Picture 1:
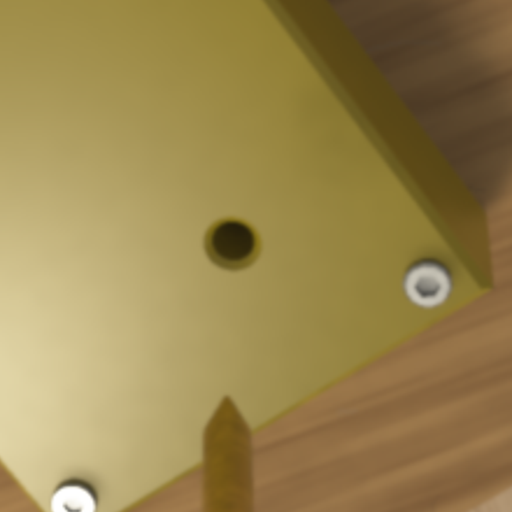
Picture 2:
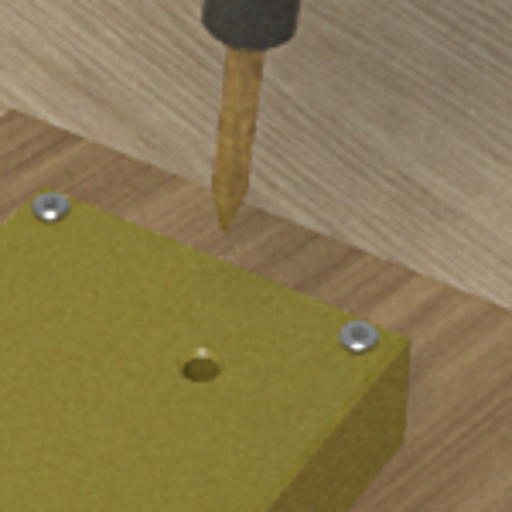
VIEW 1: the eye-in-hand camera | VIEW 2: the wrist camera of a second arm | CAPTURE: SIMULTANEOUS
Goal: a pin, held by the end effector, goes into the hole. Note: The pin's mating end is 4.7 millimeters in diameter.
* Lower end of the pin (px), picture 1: (226, 398)
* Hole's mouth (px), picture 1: (232, 243)
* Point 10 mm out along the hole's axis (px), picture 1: (223, 281)
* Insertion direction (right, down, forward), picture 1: [0.10, -0.29, 0.95]
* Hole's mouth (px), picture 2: (200, 365)
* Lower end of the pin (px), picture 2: (224, 231)
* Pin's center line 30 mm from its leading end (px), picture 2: (247, 38)
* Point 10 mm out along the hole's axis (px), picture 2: (199, 312)
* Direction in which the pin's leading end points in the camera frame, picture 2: [-0.12, 0.75, 0.65]
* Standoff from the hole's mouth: 27.4 mm
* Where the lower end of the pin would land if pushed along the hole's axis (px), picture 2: (227, 381)
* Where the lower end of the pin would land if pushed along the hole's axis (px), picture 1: (252, 279)

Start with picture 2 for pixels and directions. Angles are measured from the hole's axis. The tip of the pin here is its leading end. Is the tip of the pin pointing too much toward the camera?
Yes

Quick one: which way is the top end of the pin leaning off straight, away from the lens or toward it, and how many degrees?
Away from the lens, 2°

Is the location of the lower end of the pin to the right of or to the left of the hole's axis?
Right

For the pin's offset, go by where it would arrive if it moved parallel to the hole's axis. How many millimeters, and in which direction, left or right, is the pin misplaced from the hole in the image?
3.6 mm, right

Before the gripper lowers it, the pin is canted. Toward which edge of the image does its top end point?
Right

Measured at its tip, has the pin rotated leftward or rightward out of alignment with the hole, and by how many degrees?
Leftward, 6°

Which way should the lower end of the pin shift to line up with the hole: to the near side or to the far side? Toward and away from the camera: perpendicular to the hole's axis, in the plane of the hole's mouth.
Far side

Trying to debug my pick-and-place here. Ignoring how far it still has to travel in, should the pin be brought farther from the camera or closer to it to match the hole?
Farther

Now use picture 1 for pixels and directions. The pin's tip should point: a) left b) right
b

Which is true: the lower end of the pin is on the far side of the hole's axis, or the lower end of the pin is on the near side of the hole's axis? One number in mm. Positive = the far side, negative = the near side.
+3.8

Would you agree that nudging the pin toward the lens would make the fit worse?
No
